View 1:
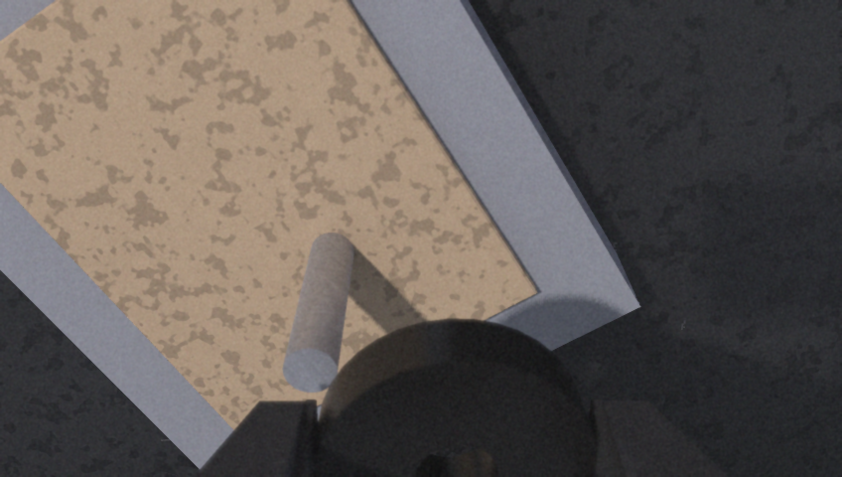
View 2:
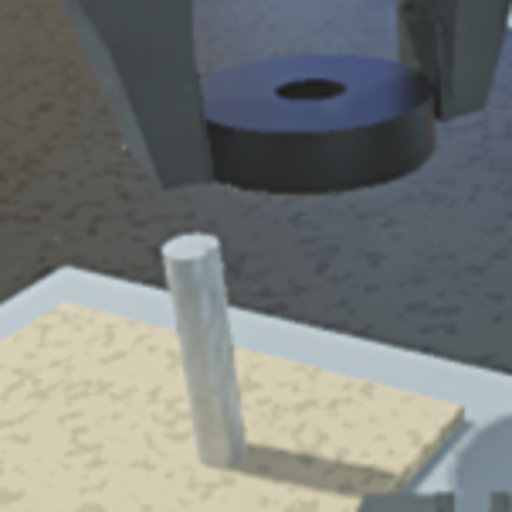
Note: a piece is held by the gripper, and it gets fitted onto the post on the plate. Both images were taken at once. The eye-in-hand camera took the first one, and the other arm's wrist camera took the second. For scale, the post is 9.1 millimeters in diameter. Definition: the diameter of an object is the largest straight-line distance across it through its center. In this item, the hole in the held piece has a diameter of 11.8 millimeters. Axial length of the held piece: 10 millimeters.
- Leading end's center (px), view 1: (450, 427)
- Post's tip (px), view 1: (310, 370)
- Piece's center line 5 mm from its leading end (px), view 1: (453, 450)
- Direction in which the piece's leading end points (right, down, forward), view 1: [-0.05, -0.46, 0.88]
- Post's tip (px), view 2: (190, 246)
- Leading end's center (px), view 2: (314, 149)
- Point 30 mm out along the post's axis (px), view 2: (163, 72)
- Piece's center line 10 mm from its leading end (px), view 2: (310, 92)
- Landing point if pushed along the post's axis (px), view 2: (321, 215)
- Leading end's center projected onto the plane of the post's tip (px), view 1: (447, 379)
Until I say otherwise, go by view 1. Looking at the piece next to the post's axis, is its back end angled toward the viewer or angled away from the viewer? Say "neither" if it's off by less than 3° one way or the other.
neither
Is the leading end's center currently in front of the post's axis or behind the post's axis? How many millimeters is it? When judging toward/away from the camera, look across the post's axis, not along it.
0 mm
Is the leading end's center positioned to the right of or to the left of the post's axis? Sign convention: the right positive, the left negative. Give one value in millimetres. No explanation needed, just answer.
+23
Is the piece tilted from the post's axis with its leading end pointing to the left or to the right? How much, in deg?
3° left
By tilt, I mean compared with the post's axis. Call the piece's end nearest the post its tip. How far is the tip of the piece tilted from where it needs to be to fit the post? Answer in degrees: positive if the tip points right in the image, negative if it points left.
-3°
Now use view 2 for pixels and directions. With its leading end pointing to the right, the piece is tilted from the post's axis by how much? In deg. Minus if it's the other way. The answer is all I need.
-3
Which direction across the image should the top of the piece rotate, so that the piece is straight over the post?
Left
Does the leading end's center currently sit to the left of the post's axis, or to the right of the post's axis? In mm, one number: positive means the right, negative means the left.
+22
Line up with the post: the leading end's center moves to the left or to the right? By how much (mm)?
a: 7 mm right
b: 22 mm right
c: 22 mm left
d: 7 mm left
c
